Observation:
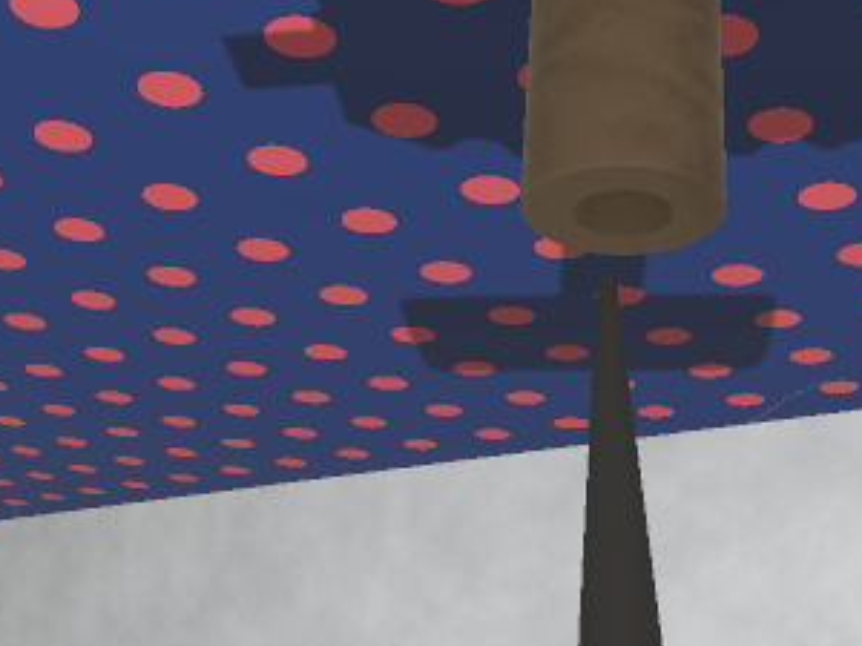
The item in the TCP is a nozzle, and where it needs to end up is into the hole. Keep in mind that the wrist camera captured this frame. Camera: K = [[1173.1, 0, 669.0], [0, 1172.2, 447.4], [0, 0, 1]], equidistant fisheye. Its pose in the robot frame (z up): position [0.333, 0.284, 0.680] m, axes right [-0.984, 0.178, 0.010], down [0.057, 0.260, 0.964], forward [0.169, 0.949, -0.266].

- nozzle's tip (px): [607, 280]
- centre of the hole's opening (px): [623, 213]
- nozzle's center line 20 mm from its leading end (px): [613, 465]
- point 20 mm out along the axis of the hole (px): [623, 391]
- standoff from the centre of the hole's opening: 6.9 mm
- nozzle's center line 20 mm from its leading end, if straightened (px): [606, 463]
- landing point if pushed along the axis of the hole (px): [608, 221]
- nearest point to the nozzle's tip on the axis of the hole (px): [623, 273]

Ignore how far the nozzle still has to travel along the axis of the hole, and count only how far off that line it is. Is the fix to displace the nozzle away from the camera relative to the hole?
No

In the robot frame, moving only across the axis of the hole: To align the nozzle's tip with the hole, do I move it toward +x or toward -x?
-x

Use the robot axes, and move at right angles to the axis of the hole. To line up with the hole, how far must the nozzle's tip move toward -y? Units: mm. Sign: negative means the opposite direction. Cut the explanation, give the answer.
1.5

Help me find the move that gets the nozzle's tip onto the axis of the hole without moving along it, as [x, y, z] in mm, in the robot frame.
[-2.1, -1.5, 0.0]

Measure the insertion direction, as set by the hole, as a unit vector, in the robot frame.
[0.00, 0.00, -1.00]

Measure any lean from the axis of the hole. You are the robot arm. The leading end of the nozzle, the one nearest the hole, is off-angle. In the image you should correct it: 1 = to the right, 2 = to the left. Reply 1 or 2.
1

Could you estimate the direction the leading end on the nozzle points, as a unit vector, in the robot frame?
[0.03, -0.05, -1.00]

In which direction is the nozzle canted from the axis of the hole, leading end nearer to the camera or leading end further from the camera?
nearer

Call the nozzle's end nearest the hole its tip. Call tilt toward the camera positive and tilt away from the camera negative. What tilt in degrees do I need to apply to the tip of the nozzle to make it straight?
-2°
